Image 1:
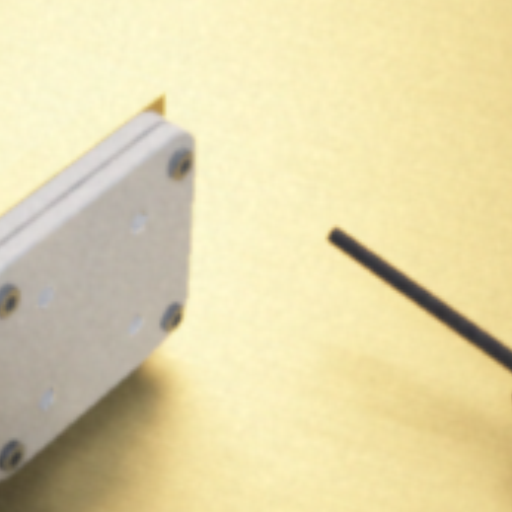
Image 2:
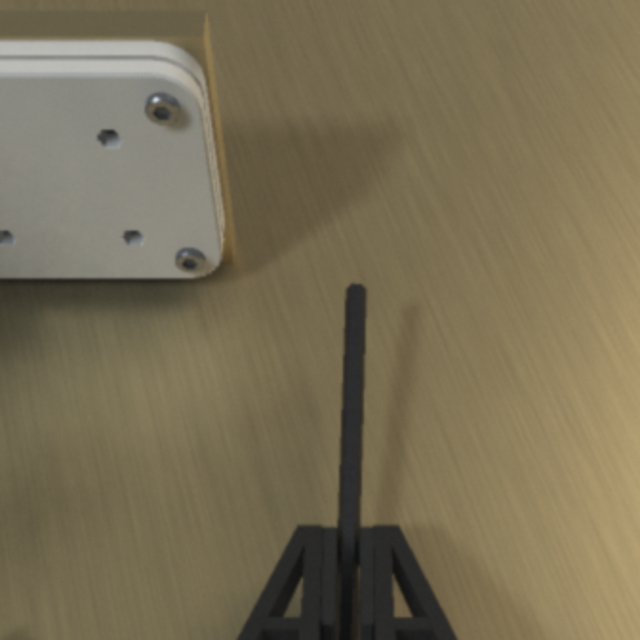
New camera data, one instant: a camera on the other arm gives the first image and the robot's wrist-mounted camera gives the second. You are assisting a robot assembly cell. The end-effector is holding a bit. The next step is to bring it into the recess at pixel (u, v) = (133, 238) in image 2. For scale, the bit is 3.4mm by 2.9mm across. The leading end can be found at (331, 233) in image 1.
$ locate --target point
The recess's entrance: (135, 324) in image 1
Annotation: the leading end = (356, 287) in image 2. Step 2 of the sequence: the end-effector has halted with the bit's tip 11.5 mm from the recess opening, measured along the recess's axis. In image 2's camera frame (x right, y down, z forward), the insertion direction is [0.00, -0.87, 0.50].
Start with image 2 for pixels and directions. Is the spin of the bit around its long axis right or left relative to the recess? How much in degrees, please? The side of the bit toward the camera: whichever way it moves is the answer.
Hard to tell from this view: probably between 11 deg left and 20 deg right. A closer look or another angle would help.
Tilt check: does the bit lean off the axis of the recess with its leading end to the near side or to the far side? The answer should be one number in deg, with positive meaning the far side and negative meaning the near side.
-9
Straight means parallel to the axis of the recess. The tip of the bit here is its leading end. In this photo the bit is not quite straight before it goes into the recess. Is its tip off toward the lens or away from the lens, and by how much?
Toward the lens, 9°
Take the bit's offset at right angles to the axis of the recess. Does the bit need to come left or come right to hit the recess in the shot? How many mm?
Left, 36.3 mm
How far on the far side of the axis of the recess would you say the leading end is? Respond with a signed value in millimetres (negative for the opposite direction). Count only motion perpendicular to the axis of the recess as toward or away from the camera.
-5.8
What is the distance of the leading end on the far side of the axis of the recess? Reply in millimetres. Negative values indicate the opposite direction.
-5.8
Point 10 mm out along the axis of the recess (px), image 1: (186, 353)
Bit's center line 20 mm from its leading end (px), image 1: (427, 301)
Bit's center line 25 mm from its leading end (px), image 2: (351, 430)
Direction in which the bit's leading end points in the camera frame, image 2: [0.03, -0.93, 0.36]
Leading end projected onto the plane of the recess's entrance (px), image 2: (356, 233)
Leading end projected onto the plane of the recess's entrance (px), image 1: (274, 203)
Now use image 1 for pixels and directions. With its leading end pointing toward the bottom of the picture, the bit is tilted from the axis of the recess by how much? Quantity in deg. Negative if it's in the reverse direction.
-7
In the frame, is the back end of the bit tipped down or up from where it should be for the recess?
down
